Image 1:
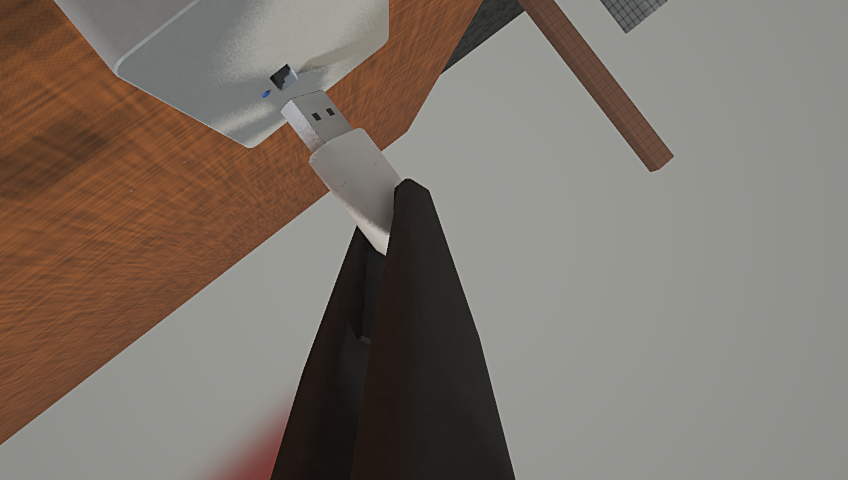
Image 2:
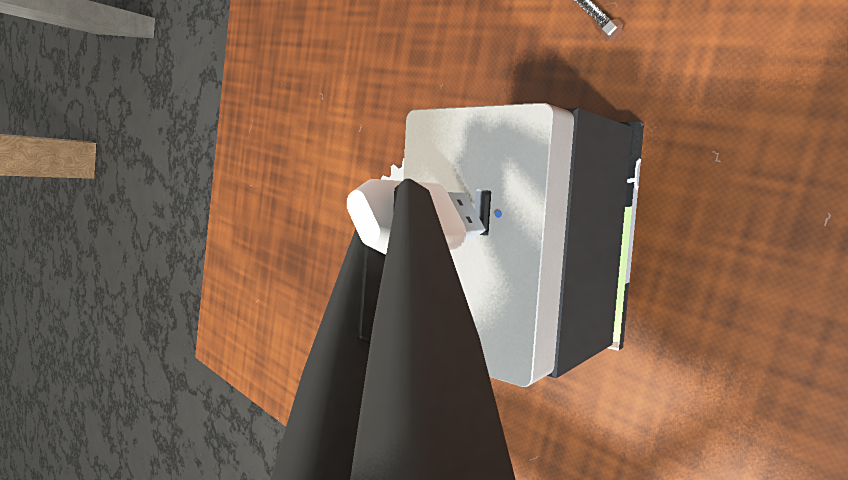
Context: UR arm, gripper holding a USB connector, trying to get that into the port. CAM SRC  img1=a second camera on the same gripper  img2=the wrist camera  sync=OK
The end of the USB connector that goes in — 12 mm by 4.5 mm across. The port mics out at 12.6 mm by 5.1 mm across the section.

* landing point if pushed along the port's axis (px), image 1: x=283, y=77
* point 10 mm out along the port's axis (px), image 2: x=462, y=213
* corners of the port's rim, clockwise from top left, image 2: x=475, y=189, x=491, y=190, x=488, y=235, x=472, y=234
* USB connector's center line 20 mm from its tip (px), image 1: x=357, y=172
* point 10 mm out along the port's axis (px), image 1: x=313, y=114
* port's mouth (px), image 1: x=284, y=78
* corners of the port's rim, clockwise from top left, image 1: x=269, y=77, x=288, y=62, x=298, y=79, x=281, y=92
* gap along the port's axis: 6 mm
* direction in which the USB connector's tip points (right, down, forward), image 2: [0.61, -0.04, 0.79]
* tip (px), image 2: x=469, y=215

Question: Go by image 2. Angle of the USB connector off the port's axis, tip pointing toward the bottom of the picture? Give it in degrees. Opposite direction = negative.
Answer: 0.4
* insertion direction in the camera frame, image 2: [0.63, -0.04, 0.78]
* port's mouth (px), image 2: x=482, y=212
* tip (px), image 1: x=301, y=99

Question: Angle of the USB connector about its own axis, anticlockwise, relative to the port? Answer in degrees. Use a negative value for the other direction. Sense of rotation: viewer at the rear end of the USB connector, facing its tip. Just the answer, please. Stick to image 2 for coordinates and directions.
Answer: 36.6
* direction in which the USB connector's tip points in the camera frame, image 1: [-0.61, -0.79, -0.05]
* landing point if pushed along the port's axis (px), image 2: x=481, y=215
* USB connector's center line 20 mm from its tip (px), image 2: x=425, y=216

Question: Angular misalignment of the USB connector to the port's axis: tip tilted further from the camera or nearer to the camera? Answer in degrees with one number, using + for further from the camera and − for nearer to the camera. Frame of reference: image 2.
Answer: 1.2
